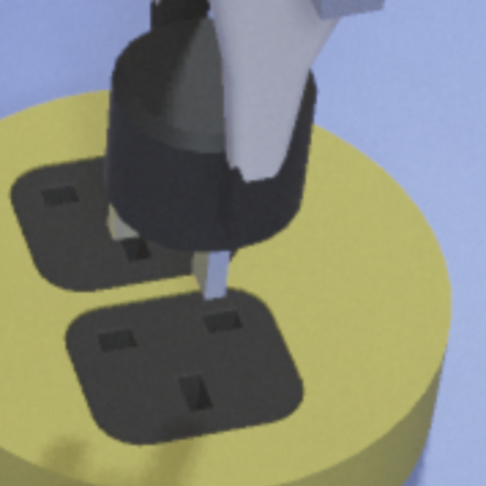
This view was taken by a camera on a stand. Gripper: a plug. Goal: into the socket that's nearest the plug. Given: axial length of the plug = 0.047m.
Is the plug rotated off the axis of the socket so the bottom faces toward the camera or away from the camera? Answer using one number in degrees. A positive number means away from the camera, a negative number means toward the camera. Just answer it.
0
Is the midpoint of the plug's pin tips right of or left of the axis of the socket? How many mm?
0.1 mm right
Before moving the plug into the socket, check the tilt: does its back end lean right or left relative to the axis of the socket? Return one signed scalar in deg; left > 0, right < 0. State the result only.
0
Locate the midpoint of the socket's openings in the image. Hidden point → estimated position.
(183, 363)
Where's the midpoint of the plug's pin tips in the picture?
(196, 257)
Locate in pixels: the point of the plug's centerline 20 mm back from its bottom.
(204, 181)
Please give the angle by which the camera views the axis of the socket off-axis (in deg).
43
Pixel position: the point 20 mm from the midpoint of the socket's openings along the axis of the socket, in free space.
(191, 293)
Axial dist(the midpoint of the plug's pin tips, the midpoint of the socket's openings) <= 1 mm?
No
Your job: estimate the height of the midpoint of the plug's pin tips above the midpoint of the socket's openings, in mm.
29.9
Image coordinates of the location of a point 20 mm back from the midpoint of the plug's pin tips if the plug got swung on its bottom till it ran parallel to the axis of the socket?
(204, 181)
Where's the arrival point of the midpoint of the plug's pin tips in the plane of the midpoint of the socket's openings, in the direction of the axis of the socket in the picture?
(184, 363)
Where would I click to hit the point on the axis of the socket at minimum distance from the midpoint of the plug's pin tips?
(195, 257)
